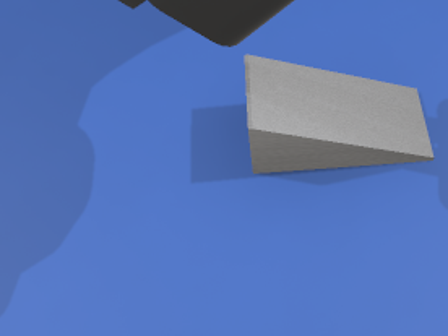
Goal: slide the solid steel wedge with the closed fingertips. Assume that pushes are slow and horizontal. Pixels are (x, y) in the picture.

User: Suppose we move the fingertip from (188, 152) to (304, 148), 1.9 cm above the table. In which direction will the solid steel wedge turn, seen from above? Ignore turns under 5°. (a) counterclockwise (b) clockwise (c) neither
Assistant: a
